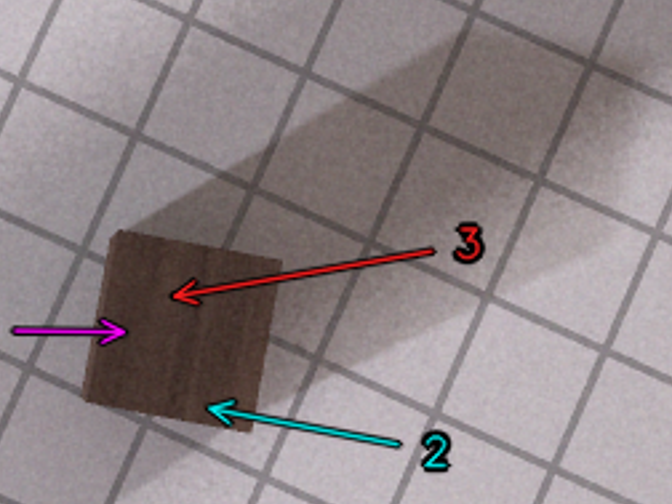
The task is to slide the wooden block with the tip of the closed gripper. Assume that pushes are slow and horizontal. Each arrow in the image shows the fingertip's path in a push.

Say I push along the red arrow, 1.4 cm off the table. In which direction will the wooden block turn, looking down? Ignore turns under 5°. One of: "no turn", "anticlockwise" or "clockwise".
anticlockwise

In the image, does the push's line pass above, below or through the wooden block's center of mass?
Above it

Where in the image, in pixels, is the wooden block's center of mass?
[177, 331]

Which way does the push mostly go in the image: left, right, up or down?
left
